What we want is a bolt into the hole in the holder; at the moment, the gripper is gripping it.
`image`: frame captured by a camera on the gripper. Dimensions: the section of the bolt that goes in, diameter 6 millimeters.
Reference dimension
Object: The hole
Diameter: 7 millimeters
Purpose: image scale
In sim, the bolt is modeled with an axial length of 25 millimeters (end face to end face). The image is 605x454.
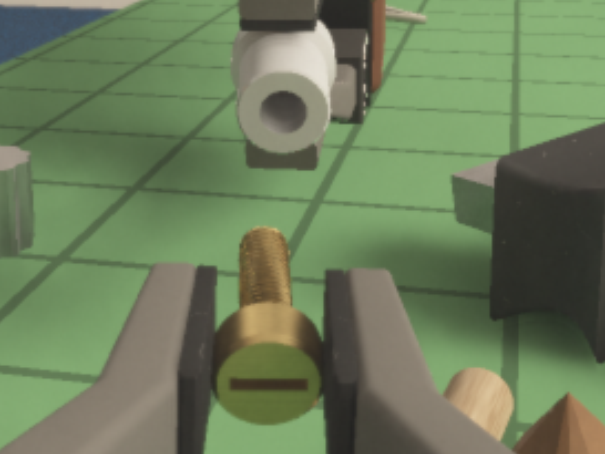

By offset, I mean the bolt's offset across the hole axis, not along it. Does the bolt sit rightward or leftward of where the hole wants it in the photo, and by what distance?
Leftward, 2.4 mm
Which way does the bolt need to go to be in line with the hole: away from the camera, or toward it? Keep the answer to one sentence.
It needs to go toward the camera.
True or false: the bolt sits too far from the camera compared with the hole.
True
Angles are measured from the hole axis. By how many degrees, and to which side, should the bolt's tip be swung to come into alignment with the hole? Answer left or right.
2 degrees, right
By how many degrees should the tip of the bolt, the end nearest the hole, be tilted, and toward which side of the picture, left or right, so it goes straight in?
2° to the right
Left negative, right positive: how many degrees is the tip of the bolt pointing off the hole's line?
-2°
